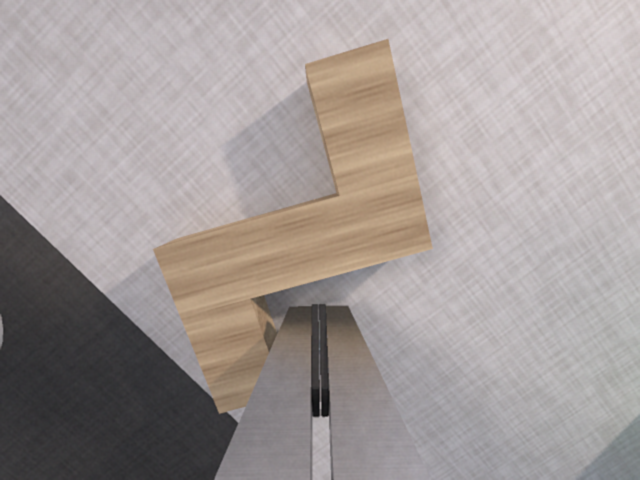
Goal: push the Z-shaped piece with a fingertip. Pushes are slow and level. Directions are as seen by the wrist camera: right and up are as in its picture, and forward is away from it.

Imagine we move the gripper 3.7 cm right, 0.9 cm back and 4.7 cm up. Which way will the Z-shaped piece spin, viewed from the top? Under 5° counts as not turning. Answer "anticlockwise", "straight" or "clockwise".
anticlockwise
